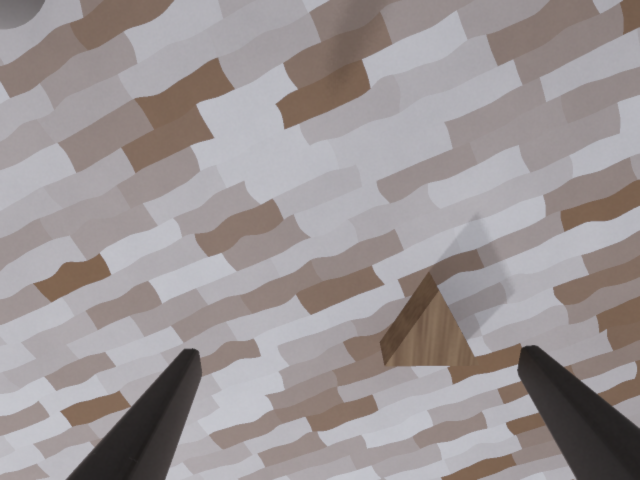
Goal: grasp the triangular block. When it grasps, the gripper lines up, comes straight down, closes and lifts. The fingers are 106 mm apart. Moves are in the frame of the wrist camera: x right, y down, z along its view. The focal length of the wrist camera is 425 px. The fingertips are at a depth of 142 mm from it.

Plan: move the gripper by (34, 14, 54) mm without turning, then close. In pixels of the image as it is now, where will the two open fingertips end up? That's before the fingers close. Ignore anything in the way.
(307, 360) and (539, 358)

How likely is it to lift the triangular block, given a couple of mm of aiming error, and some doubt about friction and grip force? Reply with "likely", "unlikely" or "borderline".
likely

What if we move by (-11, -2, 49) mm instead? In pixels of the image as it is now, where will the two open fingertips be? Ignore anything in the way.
(205, 327) and (442, 324)

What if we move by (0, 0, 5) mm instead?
(204, 358) and (512, 355)

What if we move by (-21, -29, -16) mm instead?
(114, 278) and (472, 274)

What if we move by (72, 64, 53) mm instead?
(389, 467) and (622, 466)

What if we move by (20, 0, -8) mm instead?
(255, 369) and (594, 367)

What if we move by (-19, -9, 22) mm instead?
(168, 322) and (443, 320)
